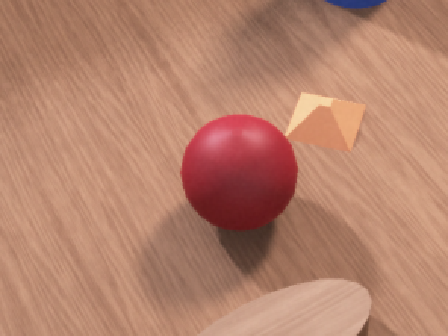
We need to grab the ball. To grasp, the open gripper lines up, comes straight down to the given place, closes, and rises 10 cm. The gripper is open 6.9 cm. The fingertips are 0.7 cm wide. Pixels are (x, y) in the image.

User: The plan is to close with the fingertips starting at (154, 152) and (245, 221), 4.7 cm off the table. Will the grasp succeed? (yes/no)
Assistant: no
